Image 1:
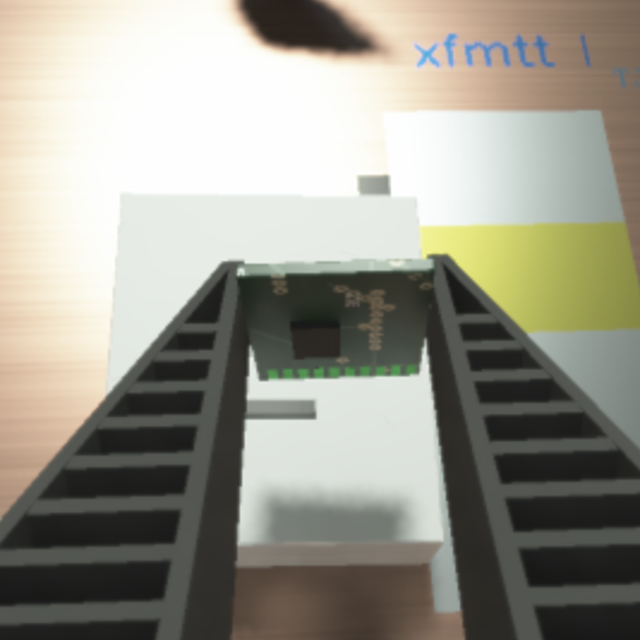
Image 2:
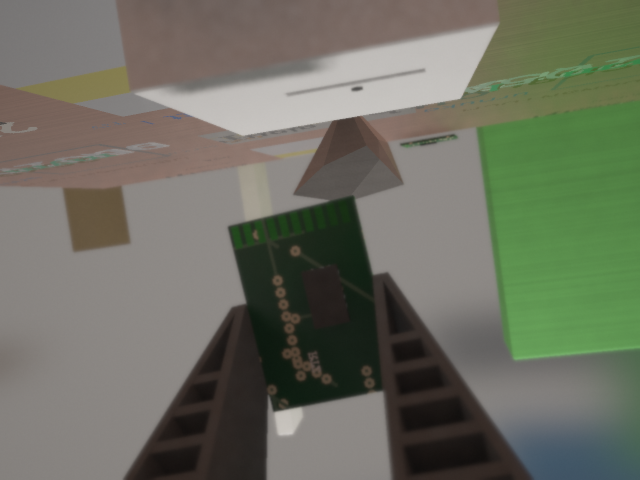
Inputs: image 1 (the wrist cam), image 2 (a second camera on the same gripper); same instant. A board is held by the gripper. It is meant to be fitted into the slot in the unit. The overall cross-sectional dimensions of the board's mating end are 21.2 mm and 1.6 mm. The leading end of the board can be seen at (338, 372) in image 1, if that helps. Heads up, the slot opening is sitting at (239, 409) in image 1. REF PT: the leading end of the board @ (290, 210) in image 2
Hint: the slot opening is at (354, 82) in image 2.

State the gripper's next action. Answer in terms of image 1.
Tilt the board's rear end 5° right, pivoting on its leading end. Move the board 0.0131 m left. Then push it straight in.
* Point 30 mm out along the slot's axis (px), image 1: (240, 329)
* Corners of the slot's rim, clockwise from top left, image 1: (163, 400), (315, 400), (316, 418), (162, 419)
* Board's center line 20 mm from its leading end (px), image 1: (336, 311)
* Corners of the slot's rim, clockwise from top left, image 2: (284, 93), (425, 68), (425, 72), (287, 96)
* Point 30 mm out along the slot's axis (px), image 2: (381, 269)
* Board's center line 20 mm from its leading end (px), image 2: (319, 330)
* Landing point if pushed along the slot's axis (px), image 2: (273, 95)
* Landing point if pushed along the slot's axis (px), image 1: (328, 417)
